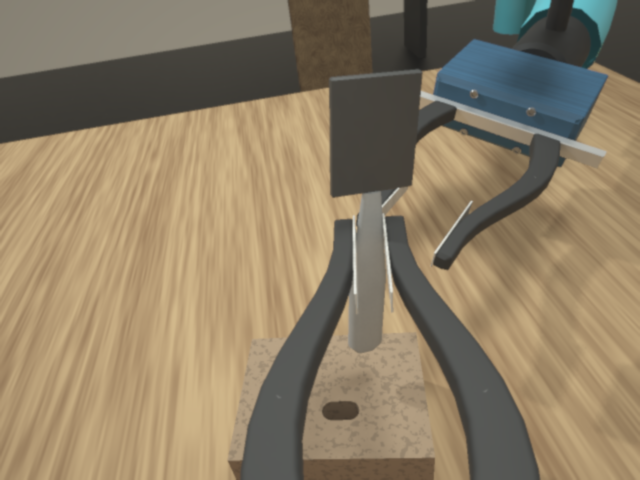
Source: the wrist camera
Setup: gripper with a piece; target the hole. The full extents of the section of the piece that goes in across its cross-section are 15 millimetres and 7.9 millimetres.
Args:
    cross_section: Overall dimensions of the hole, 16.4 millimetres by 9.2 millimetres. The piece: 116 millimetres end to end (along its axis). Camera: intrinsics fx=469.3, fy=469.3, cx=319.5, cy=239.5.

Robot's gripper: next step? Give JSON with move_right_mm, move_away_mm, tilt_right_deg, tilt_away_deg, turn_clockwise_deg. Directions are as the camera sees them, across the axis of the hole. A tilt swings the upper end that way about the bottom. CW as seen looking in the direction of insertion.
{"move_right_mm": -13.6, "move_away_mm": -16.9, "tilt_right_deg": -6, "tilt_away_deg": -5, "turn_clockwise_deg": 19}

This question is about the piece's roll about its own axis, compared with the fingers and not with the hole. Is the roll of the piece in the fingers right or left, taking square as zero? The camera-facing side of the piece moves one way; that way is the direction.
Right
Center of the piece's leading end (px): (364, 348)
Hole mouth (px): (340, 410)
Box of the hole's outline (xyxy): [322, 401, 359, 420]
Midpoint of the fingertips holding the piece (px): (369, 224)
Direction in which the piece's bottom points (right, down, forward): [0.02, 0.85, 0.53]
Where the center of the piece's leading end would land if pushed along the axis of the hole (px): (367, 374)
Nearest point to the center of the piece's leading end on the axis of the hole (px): (336, 384)
